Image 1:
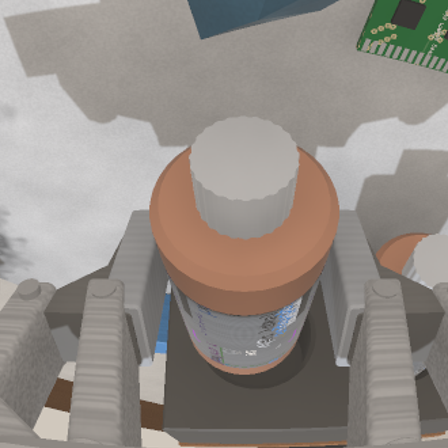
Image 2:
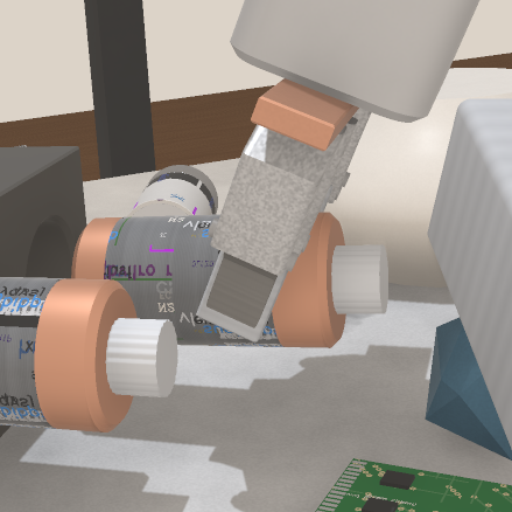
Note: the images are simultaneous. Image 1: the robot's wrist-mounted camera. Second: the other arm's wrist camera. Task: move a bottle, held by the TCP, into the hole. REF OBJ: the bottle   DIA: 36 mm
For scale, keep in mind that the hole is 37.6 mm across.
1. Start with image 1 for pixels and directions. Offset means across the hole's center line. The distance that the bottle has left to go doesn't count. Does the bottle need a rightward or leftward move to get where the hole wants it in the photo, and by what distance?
Rightward, 4.1 mm
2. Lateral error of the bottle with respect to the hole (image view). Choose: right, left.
Left
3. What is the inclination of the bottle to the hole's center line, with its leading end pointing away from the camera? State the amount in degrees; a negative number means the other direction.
2
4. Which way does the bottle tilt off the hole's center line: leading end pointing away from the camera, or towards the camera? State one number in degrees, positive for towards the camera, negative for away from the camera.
-2
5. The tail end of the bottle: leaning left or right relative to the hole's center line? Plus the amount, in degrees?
1° right
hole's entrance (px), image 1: (256, 331)
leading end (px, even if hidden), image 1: (244, 321)
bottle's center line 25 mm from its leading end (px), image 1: (244, 291)
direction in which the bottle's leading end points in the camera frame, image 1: [0.00, 0.45, 0.89]
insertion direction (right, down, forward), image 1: [0.02, 0.48, 0.88]
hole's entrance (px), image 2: (53, 285)
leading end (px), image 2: (93, 280)
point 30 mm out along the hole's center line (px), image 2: (153, 287)
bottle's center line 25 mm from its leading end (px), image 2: (175, 280)
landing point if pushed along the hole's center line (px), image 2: (58, 279)
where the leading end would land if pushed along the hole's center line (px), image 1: (244, 332)
